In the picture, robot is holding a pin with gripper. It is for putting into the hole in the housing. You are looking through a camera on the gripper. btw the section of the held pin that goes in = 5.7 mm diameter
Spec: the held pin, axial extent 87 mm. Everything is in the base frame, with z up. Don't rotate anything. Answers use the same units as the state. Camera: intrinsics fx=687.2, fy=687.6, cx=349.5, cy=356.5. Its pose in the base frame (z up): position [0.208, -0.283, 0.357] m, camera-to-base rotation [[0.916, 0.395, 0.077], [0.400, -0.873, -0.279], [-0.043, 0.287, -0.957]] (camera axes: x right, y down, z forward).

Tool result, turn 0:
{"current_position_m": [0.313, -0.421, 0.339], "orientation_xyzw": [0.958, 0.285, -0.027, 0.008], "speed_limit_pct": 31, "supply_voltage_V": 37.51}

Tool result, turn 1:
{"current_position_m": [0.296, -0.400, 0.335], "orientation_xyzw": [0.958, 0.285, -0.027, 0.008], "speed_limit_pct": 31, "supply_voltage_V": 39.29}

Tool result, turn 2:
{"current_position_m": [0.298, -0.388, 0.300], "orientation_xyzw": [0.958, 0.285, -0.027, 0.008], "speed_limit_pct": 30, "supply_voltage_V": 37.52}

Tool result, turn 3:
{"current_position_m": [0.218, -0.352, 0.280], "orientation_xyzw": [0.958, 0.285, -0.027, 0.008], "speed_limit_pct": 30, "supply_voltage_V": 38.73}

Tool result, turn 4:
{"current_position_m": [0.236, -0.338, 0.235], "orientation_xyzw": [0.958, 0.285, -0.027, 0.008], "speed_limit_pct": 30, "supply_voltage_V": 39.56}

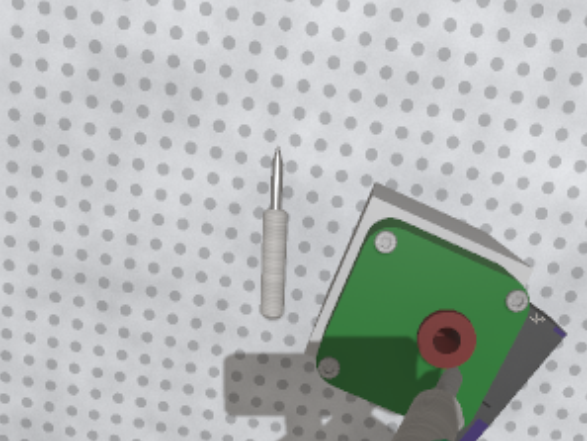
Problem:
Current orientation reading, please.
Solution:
[0.958, 0.285, -0.027, 0.008]

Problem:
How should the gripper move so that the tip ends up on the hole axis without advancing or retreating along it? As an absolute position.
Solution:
[0.234, -0.336, 0.235]

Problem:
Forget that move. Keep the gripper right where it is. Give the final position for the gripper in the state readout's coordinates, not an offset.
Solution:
[0.236, -0.338, 0.235]
